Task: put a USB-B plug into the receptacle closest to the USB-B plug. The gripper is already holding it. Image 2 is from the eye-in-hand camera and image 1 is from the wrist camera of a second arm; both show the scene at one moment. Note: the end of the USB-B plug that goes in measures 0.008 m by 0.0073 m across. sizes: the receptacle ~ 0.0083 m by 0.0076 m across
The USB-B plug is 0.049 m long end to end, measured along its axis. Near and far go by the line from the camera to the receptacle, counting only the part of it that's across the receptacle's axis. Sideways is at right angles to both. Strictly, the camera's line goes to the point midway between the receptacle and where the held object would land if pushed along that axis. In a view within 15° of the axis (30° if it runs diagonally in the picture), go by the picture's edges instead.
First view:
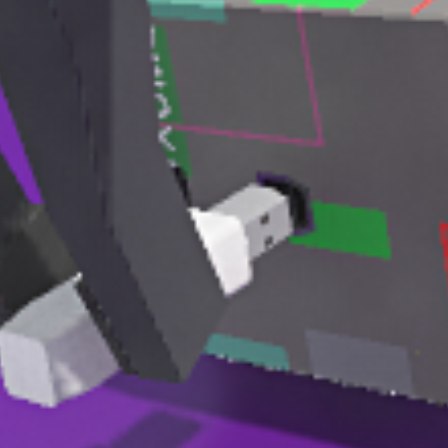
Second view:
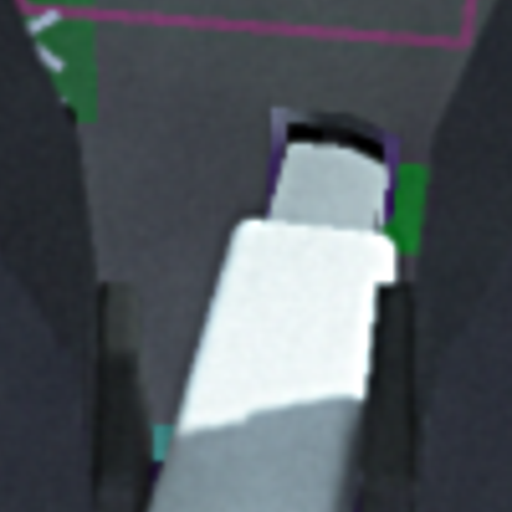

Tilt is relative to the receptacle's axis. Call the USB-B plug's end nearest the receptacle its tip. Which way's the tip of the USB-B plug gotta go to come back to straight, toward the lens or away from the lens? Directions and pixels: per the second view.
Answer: Toward

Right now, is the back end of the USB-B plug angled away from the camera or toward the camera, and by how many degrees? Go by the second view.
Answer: Toward the camera, 3 degrees

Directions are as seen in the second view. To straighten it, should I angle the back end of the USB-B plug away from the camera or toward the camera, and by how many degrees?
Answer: Away from the camera, 3 degrees

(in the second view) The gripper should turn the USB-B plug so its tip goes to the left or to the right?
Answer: So the tip goes to the left.

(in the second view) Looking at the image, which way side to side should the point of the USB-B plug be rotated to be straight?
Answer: Left

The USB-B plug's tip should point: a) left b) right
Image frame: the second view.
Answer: a

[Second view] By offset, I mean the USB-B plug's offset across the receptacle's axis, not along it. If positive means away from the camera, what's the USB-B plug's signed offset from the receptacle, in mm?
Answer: -1.1 mm

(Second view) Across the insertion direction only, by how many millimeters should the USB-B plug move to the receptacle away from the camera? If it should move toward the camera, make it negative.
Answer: +1.1 mm
